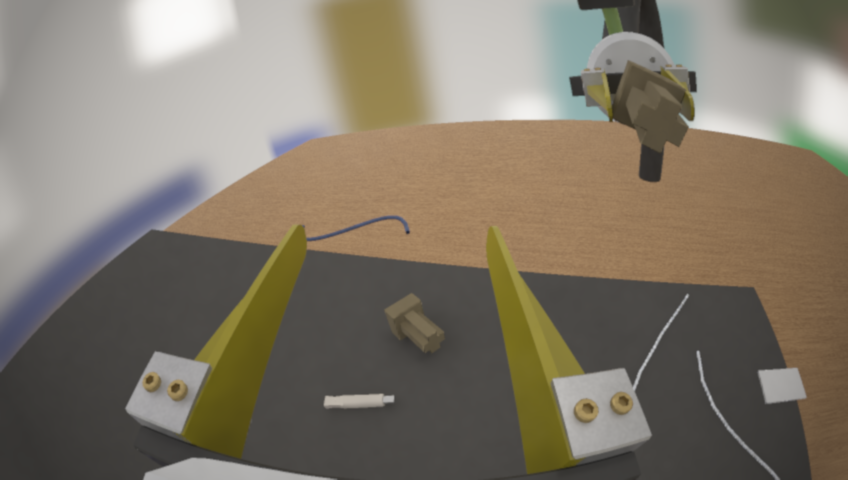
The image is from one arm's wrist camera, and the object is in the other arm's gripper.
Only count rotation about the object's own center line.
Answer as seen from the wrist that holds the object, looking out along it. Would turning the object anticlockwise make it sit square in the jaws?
No
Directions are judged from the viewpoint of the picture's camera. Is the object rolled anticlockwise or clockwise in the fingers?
Clockwise
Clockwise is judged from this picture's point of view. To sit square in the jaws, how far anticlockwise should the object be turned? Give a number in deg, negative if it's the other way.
+27
